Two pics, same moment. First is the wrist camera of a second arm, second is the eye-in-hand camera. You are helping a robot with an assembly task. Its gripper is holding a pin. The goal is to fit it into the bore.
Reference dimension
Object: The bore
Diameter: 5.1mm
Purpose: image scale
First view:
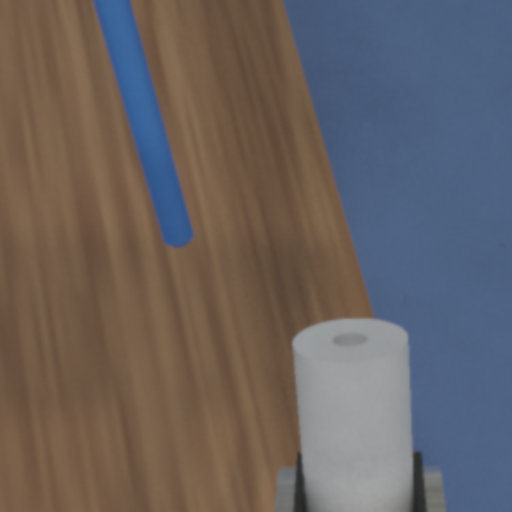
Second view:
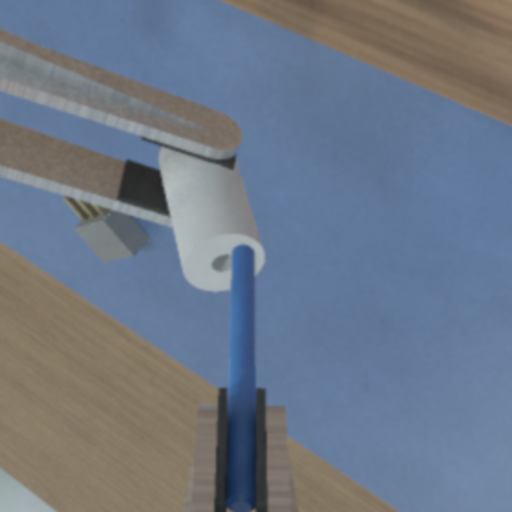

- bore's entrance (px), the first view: [350, 339]
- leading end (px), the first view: [180, 242]
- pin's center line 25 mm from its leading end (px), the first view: [128, 60]
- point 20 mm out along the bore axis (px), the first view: [341, 205]
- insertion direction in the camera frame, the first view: [0.07, 0.93, 0.35]
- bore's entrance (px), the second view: [224, 263]
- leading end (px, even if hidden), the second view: [243, 251]
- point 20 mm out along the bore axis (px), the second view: [244, 340]
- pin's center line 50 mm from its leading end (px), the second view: [241, 476]
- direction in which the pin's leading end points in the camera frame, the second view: [0.03, -0.59, 0.80]
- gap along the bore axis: 18 mm
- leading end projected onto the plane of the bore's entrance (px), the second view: [223, 180]
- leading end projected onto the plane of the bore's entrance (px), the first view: [195, 368]
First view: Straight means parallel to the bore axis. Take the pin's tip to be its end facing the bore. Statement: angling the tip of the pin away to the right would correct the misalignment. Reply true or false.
false
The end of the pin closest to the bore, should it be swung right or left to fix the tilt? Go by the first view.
It should be swung left.
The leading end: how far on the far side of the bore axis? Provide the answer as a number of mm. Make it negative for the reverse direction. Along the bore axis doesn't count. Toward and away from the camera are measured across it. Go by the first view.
-5
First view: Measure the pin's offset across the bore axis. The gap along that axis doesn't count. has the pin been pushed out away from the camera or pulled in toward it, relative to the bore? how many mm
pulled in toward the camera, 5 mm
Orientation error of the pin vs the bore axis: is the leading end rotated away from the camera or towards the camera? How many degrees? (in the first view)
away, 14°
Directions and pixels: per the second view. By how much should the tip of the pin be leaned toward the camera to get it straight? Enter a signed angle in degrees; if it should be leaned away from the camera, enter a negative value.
12°
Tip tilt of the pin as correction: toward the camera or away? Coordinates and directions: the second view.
As correction, the tip should be tilted 12° toward the camera.
